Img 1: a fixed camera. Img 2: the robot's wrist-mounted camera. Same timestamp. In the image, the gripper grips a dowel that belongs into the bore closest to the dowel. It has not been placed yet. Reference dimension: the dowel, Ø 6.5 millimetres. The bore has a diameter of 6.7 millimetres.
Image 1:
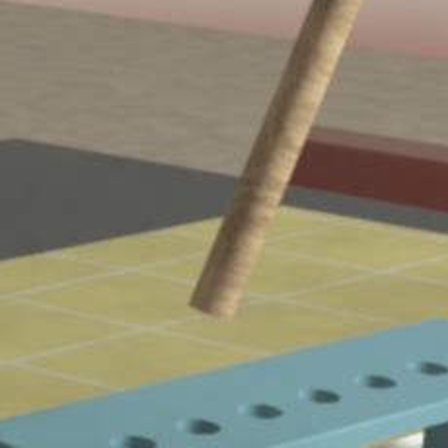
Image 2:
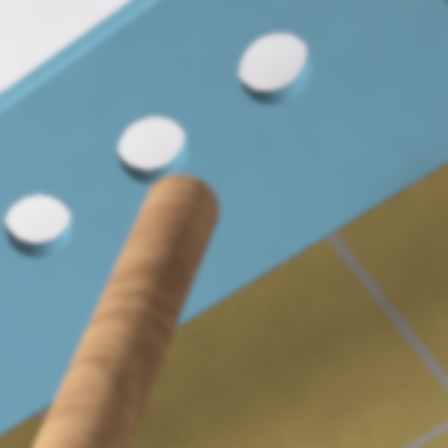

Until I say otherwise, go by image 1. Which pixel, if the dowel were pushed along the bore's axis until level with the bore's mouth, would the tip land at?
(197, 434)

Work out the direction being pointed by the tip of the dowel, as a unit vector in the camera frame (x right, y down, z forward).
[-0.38, 0.92, 0.09]

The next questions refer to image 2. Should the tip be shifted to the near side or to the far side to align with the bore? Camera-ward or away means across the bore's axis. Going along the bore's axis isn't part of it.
far side

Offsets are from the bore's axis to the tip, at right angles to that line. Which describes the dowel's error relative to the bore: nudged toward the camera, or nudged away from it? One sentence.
It's nudged toward the camera.

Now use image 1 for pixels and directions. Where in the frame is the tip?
(209, 312)

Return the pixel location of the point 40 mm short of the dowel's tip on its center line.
(315, 54)

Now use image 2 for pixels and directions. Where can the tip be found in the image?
(183, 207)

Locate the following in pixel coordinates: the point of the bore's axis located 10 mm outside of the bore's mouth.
(162, 197)

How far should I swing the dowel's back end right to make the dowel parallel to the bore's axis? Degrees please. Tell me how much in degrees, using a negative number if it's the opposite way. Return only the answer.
19

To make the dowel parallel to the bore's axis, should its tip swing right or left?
left

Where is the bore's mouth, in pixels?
(153, 151)

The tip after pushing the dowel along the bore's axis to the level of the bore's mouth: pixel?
(163, 119)

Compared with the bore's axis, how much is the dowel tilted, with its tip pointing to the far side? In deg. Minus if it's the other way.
-1

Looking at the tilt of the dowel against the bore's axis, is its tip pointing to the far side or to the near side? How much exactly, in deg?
near side, 1°

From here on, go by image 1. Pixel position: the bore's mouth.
(198, 426)

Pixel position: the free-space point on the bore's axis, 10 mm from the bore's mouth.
(205, 362)

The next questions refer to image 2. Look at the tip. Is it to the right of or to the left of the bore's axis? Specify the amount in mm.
right, 1.6 mm

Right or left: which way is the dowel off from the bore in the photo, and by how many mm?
Right, 1.6 mm
